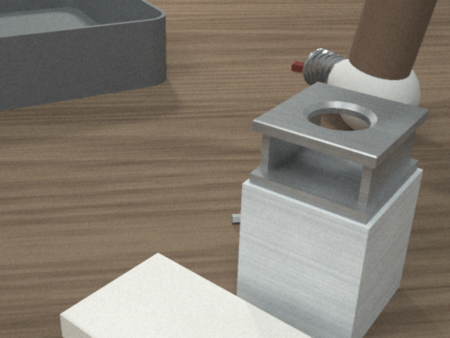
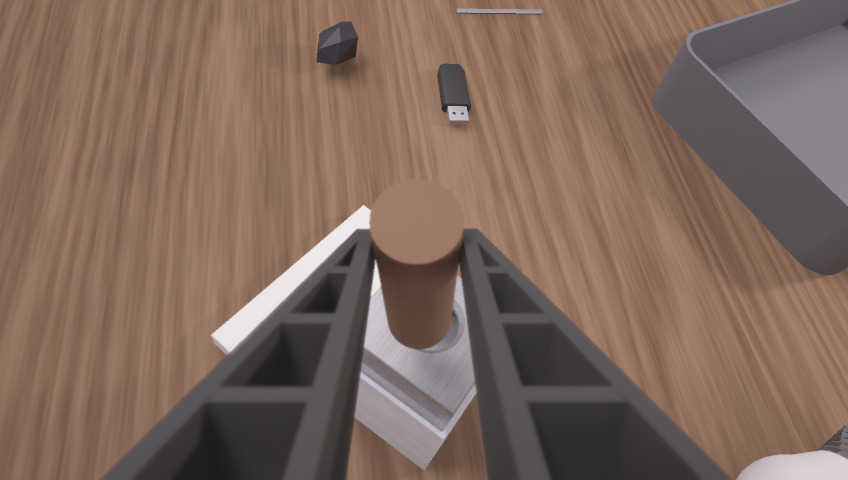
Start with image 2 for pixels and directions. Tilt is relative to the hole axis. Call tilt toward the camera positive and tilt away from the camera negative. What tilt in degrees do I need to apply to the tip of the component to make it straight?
+9°
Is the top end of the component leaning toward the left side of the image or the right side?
Left side
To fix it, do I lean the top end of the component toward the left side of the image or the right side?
Right side
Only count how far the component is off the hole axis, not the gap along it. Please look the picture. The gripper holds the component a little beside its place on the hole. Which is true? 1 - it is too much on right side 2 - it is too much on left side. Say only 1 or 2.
2
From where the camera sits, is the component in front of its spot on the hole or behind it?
in front
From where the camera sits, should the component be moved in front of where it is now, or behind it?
behind
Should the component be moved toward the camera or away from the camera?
away from the camera
